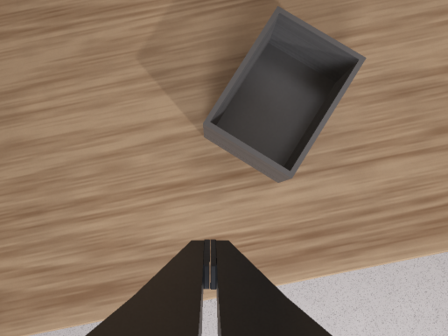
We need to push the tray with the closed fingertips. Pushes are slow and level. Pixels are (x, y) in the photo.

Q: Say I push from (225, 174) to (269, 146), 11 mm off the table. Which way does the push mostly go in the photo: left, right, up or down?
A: right

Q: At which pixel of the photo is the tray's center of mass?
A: (276, 103)

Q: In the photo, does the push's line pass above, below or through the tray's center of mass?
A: Below it

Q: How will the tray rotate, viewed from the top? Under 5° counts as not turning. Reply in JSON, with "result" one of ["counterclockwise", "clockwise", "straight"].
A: {"result": "counterclockwise"}
